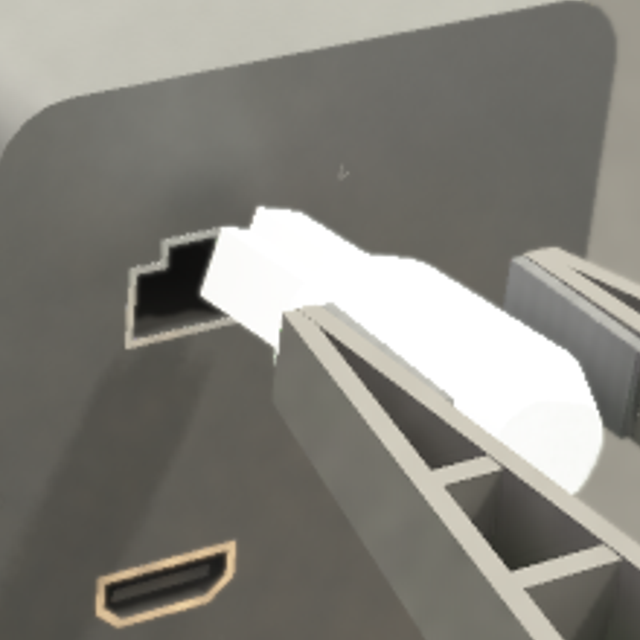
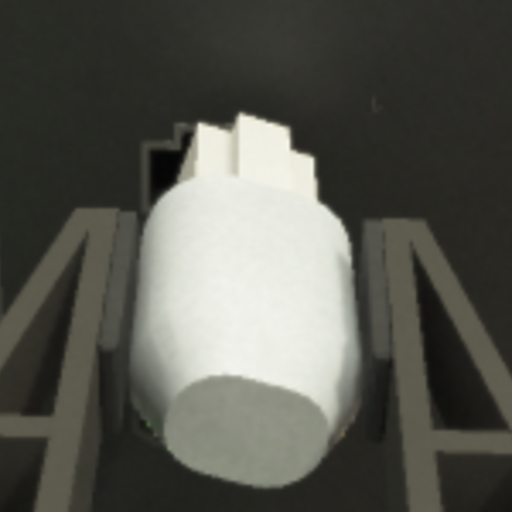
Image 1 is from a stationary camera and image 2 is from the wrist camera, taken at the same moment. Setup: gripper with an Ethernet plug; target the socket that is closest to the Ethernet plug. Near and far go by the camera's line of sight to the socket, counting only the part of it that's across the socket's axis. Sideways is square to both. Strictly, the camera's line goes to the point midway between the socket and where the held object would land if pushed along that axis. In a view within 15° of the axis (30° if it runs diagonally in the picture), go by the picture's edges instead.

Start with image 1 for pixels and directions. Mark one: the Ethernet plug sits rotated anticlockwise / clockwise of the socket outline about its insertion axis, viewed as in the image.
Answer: clockwise
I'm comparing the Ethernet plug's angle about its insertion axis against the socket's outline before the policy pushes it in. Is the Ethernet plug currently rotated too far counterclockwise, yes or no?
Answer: No.
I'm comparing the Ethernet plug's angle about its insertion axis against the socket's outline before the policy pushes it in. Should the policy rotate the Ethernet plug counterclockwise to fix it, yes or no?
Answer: Yes.
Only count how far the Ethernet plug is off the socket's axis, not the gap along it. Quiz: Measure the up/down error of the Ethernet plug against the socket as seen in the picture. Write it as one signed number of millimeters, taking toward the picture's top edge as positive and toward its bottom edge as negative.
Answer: +6.1 mm
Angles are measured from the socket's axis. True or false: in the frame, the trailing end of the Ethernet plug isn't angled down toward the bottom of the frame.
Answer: True
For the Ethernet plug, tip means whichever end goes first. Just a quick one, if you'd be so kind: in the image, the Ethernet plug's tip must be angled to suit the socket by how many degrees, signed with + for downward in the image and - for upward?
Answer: -2°
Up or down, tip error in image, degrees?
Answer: Down 2°
